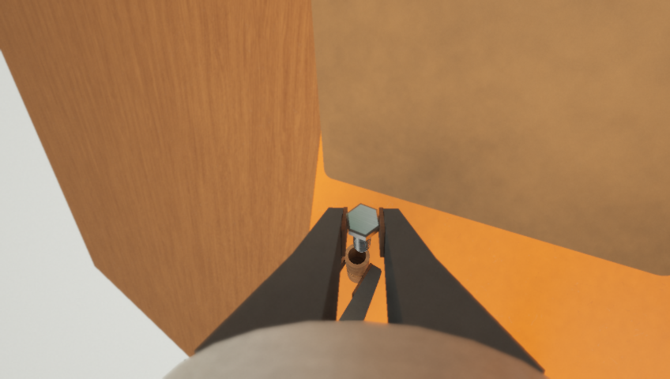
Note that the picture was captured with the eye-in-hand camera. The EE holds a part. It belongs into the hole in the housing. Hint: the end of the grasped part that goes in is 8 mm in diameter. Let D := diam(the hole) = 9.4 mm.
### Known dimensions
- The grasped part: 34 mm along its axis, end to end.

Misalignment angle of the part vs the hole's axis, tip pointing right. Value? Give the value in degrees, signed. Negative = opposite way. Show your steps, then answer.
Tip at (361, 244)
30 mm back along its center line: (362, 222)
If it were straight, that would be at (361, 222)
The difference has a component of 1.0 px right
At about 2.53 px/mm, that's 1.0 / 2.53 = 0.4 mm
Its tail end leans asin(0.4 / 30) = 1° that way, so its tip points left
So: -1
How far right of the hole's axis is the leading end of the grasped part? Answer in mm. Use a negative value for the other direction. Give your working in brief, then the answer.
Tip at (361, 244), hole at (357, 255)
Gap along the axis ≈ 21.0 mm
Pushed straight in, it lands at (361, 255)
Its miss has a component of 4.7 px right
Scale that way ≈ 1.91 px/mm
Offset = 4.7 / 1.91 = 2.5 mm
So: 2.5
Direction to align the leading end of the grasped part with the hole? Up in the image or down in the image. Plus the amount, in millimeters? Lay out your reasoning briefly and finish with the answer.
Tip at (361, 244), hole at (357, 255)
Gap along the axis ≈ 21.0 mm
Pushed straight in, it lands at (361, 255)
Its miss has a component of 0.5 px down in the image
Scale that way ≈ 1.87 px/mm
Offset = 0.5 / 1.87 = 0.3 mm
So: up, 0.3 mm
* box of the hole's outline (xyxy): [348, 246, 366, 264]
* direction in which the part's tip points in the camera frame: [0.07, 0.42, 0.91]
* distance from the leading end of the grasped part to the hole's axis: 2.5 mm
